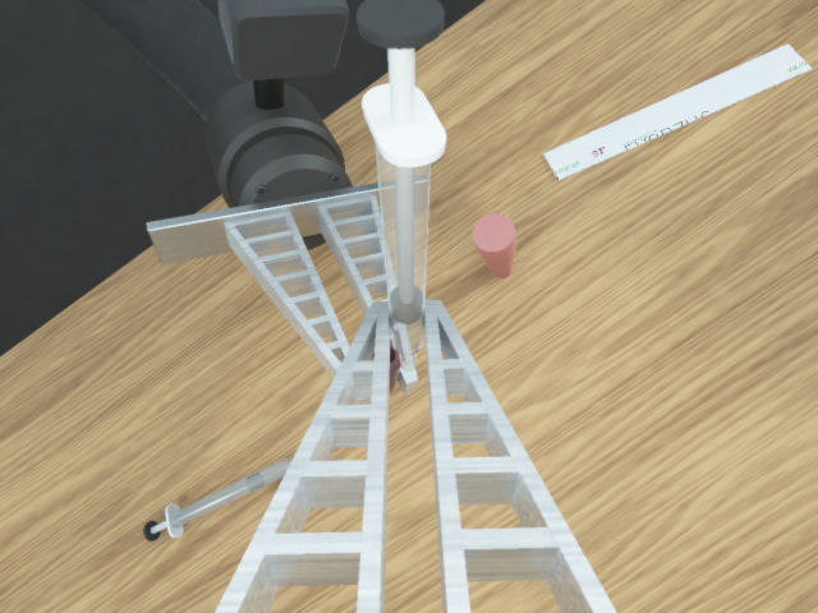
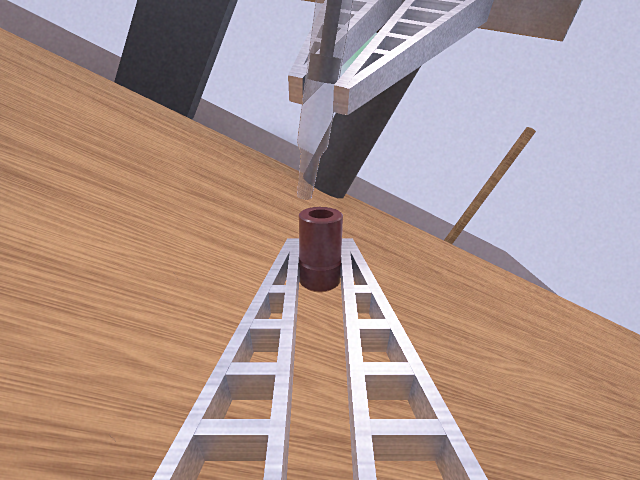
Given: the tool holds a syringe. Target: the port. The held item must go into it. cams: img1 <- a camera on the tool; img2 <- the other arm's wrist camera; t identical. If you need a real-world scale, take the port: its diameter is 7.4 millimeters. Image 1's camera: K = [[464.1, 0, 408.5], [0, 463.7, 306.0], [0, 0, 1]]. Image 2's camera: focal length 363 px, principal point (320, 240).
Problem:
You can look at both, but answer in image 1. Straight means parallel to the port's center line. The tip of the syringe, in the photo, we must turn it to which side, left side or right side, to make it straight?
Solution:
left

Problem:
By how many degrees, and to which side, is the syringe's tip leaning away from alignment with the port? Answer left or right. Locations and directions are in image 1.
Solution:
9 degrees, right

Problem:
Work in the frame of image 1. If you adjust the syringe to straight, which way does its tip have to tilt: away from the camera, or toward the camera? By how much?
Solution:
Toward the camera, 2 degrees

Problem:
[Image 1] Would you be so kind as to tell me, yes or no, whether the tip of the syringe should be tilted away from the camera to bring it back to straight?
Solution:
No

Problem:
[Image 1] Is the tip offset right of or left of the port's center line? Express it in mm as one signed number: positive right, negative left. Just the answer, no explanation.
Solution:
8.3

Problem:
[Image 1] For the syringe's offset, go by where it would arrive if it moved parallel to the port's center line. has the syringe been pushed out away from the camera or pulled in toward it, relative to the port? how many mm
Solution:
pulled in toward the camera, 2.3 mm
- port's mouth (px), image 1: (384, 354)
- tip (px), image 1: (408, 364)
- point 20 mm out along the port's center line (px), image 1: (391, 324)
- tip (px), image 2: (304, 196)
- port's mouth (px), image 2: (320, 213)
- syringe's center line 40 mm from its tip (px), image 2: (326, 53)
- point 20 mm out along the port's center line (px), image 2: (322, 145)
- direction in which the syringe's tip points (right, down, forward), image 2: [-0.16, 0.87, 0.47]
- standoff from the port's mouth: 2.9 mm
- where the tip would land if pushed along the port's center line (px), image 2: (304, 205)
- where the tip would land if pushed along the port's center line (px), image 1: (406, 368)
